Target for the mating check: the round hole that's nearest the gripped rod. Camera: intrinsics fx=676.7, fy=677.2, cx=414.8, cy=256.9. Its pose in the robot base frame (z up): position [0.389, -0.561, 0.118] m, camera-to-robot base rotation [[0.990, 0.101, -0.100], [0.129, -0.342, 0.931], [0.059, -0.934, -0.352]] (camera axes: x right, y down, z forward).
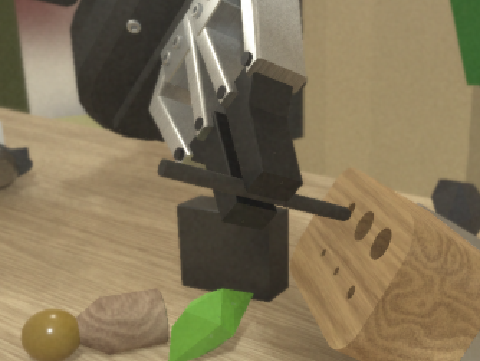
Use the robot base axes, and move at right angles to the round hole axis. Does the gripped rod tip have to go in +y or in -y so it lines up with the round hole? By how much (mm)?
+y, 2.8 mm
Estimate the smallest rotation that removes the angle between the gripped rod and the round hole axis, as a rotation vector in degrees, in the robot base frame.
[-12, 3, -15]
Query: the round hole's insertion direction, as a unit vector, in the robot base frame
[0.76, 0.41, -0.51]
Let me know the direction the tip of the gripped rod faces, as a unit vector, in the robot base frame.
[0.63, 0.69, -0.35]
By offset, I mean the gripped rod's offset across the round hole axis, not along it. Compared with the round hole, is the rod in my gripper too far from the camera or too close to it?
It's too close to the camera.
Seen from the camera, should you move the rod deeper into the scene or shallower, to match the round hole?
Deeper
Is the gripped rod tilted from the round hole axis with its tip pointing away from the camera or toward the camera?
away
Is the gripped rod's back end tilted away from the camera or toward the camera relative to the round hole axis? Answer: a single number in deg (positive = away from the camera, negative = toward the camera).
-17
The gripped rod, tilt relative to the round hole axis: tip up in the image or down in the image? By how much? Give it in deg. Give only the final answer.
up, 11 deg
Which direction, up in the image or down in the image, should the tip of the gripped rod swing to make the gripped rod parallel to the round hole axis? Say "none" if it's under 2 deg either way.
down
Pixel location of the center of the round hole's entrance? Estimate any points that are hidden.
(349, 210)
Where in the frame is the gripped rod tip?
(349, 215)
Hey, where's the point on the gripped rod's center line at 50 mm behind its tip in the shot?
(220, 182)
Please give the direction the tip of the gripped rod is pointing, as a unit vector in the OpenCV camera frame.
[0.70, 0.15, 0.70]
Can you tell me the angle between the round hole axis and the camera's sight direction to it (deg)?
68 deg
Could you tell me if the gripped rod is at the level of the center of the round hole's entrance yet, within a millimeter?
yes
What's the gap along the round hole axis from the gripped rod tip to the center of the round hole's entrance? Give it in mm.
0.3 mm
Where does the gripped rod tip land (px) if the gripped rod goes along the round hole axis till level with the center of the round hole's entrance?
(349, 215)
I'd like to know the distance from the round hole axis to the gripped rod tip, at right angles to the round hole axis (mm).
3.1 mm
